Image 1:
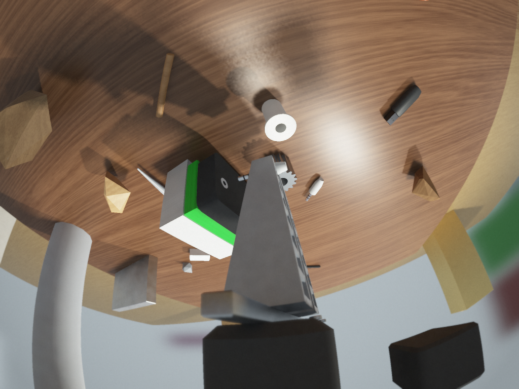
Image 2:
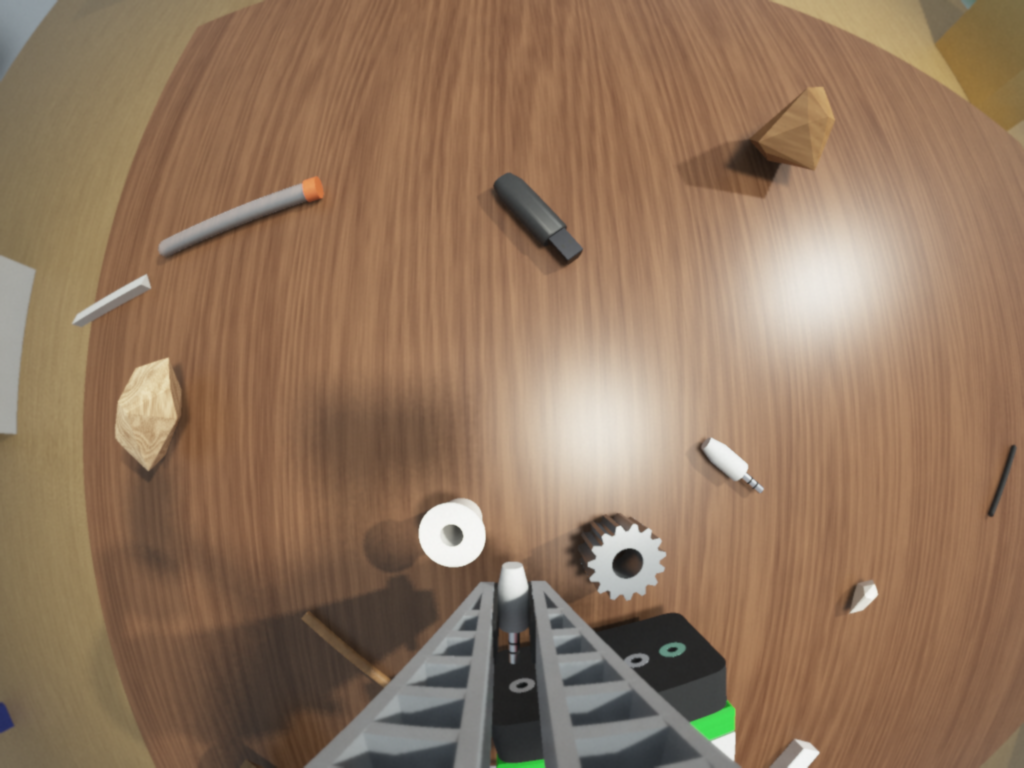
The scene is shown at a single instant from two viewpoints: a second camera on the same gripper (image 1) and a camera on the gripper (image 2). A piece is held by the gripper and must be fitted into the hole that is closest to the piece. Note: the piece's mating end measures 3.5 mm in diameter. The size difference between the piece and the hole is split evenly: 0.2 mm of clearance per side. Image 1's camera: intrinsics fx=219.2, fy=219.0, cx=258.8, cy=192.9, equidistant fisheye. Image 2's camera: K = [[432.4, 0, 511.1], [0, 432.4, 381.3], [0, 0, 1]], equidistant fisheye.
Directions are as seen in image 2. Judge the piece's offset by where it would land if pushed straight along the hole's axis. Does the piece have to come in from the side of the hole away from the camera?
No
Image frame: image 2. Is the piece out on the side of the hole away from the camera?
No
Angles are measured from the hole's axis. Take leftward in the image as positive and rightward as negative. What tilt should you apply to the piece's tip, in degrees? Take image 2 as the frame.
-9°
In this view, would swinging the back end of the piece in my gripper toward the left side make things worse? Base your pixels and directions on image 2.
No
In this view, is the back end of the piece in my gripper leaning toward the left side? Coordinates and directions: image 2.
No
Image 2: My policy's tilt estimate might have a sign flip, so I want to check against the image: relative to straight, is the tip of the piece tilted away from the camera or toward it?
The tip is tilted away from the camera.
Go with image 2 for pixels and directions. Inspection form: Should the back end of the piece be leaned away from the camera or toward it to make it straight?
The back end should be leaned 7° away from the camera.
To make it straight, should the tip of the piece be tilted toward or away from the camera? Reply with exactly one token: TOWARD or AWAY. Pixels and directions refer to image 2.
TOWARD
